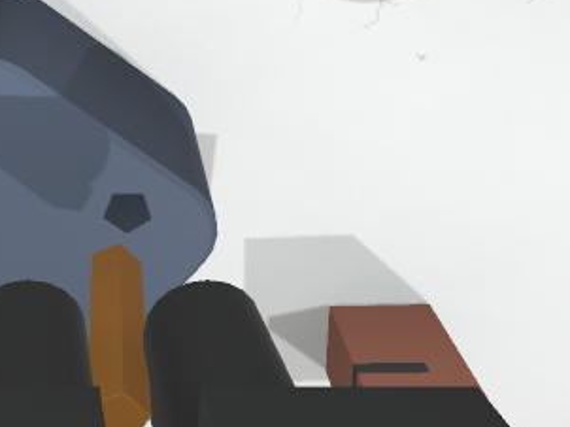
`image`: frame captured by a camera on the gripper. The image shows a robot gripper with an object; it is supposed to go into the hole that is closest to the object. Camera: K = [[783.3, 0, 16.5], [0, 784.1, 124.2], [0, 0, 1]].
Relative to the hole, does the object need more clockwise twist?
Yes.

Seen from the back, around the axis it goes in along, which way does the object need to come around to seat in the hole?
Clockwise

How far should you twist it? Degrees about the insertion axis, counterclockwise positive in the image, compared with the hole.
-28

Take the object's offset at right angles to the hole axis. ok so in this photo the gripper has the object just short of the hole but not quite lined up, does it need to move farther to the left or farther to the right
farther to the right

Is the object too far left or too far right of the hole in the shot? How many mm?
Left, 2.0 mm

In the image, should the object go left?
No

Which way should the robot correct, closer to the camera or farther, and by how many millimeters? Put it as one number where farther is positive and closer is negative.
-2.6 mm

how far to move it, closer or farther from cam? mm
closer, 2.6 mm
